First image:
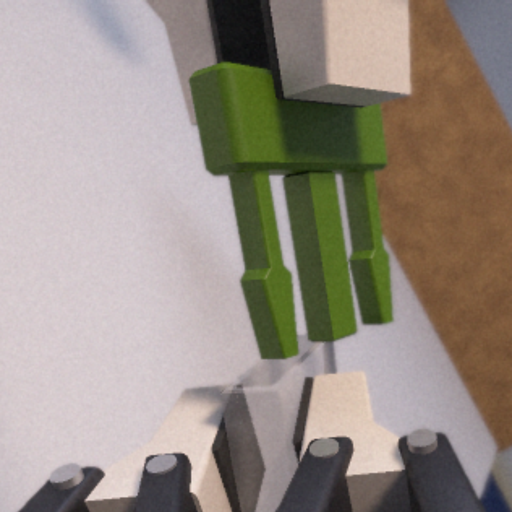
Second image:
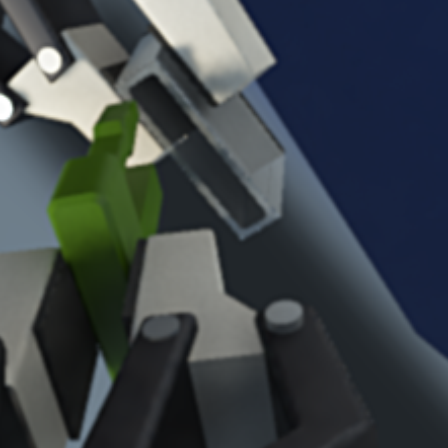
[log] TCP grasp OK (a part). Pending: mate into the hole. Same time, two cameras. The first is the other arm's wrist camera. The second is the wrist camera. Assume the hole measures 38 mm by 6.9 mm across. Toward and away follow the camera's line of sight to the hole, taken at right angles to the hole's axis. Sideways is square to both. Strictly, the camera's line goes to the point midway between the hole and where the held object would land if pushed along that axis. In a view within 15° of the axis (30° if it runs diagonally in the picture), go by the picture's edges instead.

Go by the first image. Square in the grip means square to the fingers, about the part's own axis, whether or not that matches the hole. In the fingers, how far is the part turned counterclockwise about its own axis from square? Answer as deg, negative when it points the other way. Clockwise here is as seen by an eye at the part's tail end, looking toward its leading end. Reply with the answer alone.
+4
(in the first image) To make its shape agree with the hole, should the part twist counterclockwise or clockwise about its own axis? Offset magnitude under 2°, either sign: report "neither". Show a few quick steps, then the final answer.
Across its leading end, its midline runs from [321, 338] to [346, 338]
Matched to the hole, that would run from [318, 339] to [349, 336]
So it's rolled about 25° clockwise
=> counterclockwise
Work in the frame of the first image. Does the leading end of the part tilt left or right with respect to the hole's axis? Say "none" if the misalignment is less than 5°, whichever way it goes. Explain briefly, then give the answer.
Leading end at [333, 338]
30 mm back along its center line: [308, 170]
If it were straight, that would be at [314, 169]
The difference has a component of 6.2 px left
At about 5.76 px/mm, that's 6.2 / 5.76 = 1.1 mm
Its tail end leans asin(1.1 / 30) = 2° that way, so its leading end points right
=> none
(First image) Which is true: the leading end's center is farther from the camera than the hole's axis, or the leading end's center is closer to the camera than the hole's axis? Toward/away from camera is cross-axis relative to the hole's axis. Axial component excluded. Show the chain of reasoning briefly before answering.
The first image: leading end at [333, 338], hole at [284, 357]
The second image: leading end at [143, 179], hole at [200, 155]
Let g be the gap along the axis, d the offset away from the first image's camera, and s the offset to the right in the first image
s ≈ 9.7 mm
In the first image it looks 2.5 mm out along the axis: 0.97 g + 0.24 d - 0.01 s = 2.5
In the second image it looks -9.7 mm across the axis (right is positive): 0.92 d - 0.38 s = -9.7
Solving: g = 4.3 mm, d = -6.5 mm
=> closer
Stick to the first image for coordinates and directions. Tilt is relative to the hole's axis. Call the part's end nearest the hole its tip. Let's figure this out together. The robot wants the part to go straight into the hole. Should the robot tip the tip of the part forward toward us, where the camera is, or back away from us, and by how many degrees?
Back away from us, 4 degrees.
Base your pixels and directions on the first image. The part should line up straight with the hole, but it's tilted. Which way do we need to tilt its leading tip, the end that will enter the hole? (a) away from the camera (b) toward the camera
a
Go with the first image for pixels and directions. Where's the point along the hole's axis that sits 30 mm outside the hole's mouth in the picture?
[262, 198]
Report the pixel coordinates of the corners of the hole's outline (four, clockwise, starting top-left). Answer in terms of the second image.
[125, 90], [153, 70], [269, 215], [242, 231]
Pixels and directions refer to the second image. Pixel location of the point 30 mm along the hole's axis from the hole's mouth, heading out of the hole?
[180, 231]
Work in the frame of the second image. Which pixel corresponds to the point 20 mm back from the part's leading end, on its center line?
[131, 231]
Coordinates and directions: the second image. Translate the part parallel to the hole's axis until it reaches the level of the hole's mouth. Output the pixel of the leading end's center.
[146, 170]
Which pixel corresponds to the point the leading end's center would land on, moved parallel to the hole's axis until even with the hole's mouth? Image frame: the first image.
[336, 360]
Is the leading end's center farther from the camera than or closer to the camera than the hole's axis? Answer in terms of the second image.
farther
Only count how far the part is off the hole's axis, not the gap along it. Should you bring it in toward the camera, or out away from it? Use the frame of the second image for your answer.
In toward the camera
